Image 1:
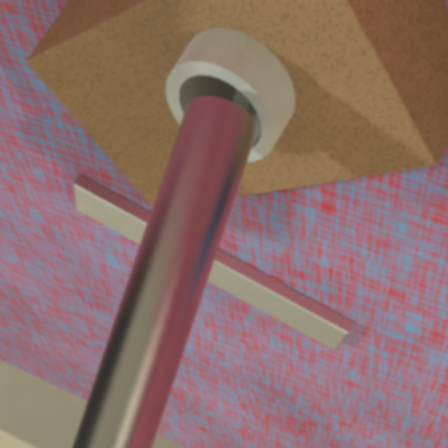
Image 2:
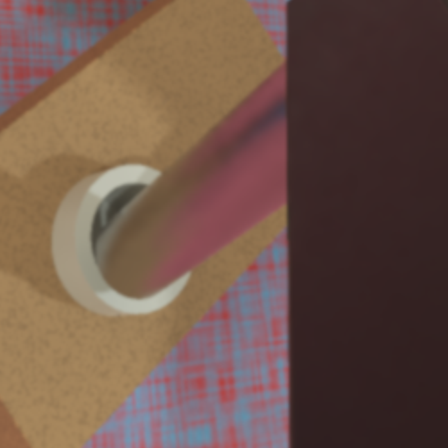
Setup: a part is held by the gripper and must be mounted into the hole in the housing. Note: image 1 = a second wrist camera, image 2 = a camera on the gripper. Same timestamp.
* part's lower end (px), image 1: [221, 119]
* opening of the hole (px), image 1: [219, 114]
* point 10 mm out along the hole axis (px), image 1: [197, 149]
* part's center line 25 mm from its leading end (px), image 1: [185, 227]
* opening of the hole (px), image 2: [137, 237]
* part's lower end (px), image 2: [135, 255]
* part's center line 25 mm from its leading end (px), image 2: [187, 213]
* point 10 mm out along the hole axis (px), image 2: [165, 232]
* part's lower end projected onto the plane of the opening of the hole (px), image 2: [126, 256]
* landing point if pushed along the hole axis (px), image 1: [229, 106]

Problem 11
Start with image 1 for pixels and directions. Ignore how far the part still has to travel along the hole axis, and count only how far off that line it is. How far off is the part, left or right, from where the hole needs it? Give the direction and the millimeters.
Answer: 0.9 mm right

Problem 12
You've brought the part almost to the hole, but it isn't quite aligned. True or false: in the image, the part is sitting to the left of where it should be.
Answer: False

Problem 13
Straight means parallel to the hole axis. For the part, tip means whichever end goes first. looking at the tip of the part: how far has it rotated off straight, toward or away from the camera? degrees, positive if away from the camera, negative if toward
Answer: -7°

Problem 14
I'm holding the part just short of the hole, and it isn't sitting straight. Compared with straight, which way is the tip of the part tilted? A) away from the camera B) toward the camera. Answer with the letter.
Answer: B

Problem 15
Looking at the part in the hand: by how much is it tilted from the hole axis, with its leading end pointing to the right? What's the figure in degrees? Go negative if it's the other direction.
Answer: -13

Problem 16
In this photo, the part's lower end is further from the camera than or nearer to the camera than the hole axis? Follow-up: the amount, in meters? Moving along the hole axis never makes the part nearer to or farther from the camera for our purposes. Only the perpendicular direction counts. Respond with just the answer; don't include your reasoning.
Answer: 0.0043 m nearer

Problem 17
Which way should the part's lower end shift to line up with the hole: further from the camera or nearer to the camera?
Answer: further

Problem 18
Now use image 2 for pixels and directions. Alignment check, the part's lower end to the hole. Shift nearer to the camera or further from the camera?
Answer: further

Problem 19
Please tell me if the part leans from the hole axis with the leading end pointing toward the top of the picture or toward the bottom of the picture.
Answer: down
